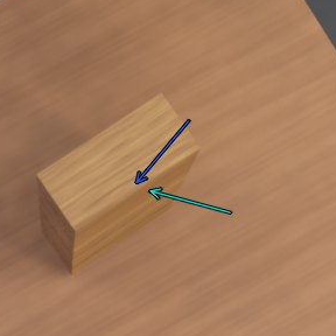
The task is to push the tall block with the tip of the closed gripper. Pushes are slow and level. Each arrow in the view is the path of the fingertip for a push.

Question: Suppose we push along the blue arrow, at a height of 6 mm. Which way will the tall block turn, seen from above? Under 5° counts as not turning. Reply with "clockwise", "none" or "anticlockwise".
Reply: none
